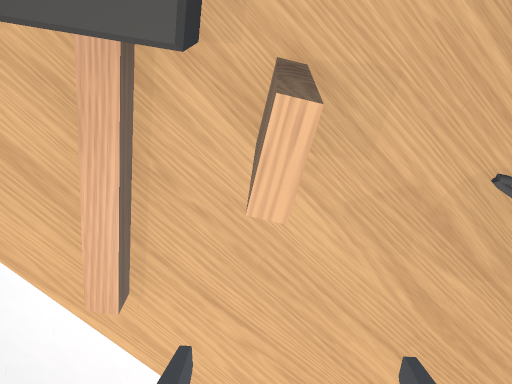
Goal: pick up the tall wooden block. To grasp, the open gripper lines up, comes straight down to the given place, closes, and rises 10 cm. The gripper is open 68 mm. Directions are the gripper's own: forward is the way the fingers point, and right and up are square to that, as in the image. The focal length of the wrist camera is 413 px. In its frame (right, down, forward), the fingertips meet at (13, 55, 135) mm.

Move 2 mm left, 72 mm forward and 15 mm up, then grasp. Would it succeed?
No
